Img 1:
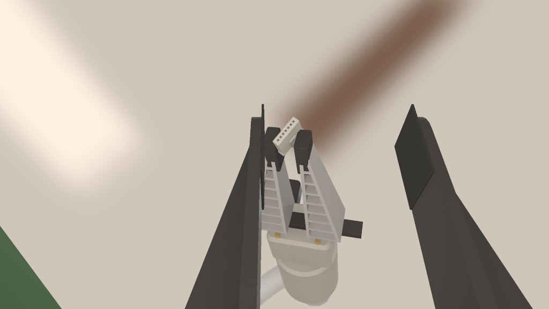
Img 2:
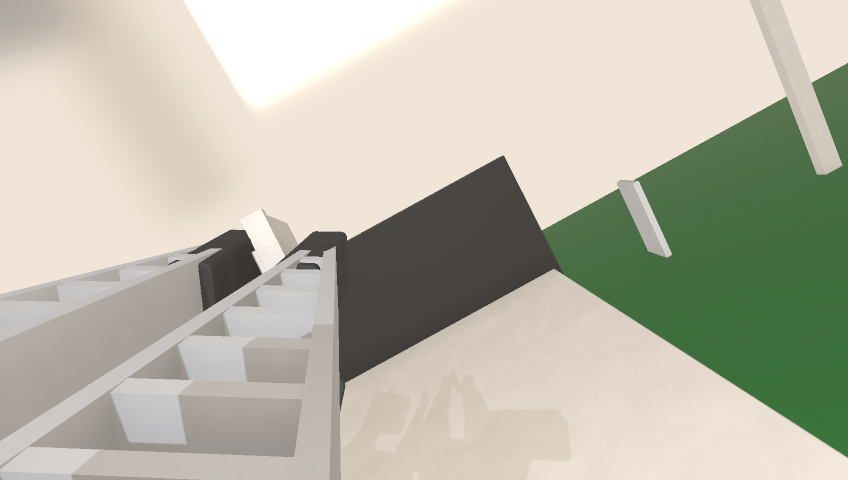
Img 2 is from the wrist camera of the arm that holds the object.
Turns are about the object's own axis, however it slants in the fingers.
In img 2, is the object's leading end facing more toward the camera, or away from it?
away

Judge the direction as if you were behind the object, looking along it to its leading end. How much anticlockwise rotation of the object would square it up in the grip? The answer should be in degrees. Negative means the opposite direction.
-30
